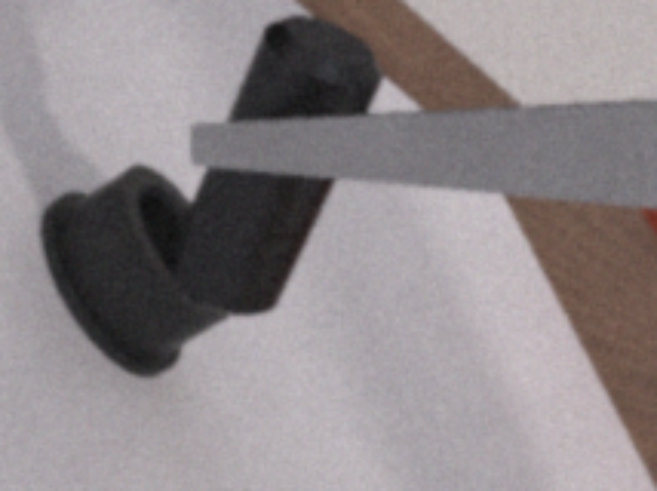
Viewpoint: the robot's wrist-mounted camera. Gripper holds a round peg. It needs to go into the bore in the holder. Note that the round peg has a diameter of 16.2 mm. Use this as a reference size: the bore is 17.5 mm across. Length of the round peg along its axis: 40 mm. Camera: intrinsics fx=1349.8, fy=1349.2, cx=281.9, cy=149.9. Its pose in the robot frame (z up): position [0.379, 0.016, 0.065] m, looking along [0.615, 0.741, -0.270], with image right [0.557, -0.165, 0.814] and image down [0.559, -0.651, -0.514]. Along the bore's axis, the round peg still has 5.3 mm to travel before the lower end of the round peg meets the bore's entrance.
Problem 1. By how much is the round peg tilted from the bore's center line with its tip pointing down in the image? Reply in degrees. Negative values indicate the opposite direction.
30

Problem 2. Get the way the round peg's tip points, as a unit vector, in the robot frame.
[0.52, -0.16, -0.84]

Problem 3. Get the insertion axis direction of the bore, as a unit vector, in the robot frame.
[0.00, 0.00, -1.00]

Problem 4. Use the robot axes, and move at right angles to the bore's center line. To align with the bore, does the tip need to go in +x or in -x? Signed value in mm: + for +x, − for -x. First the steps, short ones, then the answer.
Move down in the image ≈ -8.5 mm, along [0.74, -0.67, 0.00]
Move away from the camera ≈ 9.9 mm, along [0.67, 0.74, 0.00]
x: -8.5 × 0.74 + 9.9 × 0.67 = 0.3 mm
Answer: 0.3

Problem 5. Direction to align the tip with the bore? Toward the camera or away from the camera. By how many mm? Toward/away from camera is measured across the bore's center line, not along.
9.9 mm away

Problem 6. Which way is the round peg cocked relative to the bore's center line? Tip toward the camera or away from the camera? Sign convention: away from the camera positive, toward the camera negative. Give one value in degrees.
16
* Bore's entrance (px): (180, 241)
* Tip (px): (220, 288)
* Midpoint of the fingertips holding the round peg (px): (251, 139)
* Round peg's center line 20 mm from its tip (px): (273, 168)
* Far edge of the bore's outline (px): (199, 231)
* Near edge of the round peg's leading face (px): (202, 306)
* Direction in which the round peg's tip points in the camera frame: [-0.37, 0.82, 0.43]
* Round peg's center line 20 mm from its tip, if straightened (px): (340, 215)
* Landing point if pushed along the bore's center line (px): (189, 306)
